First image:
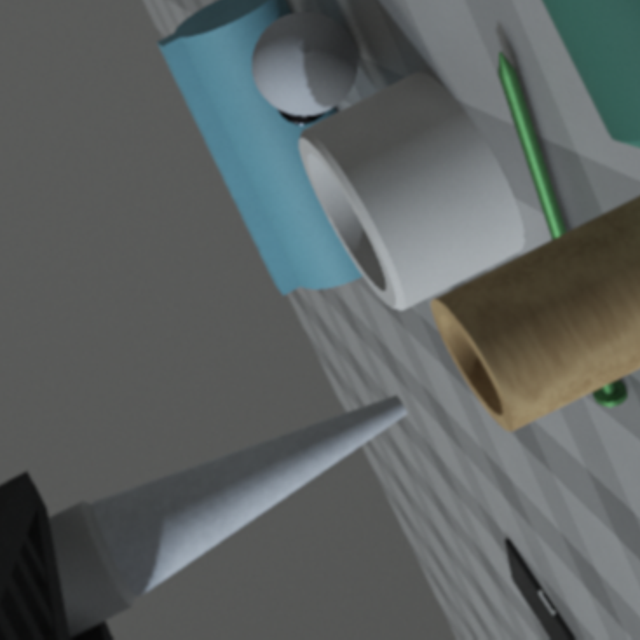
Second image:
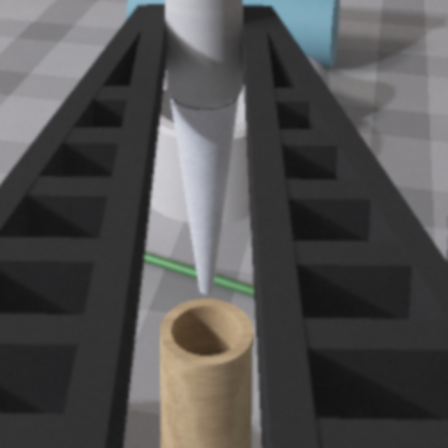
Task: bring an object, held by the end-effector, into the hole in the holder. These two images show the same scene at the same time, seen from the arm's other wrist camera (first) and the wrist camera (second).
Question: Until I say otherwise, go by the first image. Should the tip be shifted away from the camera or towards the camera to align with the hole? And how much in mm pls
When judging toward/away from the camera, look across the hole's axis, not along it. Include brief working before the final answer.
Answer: The first image: tip at (401, 404), hole at (470, 364)
The second image: tip at (206, 289), hole at (206, 330)
Let g be the gap along the axis, d the offset away from the first image's camera, and s the offset downward in the first image
s ≈ 0.5 mm
In the first image it looks 7.9 mm out along the axis: 0.98 g + 0.18 d = 7.9
In the second image it looks 5.6 mm out along the axis: 0.78 g + 0.59 d - 0.2 s = 5.6
Solving: g = 8.3 mm, d = -1.3 mm
So: 1.3 mm away
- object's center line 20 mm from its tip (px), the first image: (226, 492)
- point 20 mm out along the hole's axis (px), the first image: (295, 452)
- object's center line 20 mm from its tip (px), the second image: (205, 172)
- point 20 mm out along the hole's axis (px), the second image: (206, 216)
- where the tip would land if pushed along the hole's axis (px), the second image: (206, 336)
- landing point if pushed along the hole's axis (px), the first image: (475, 367)
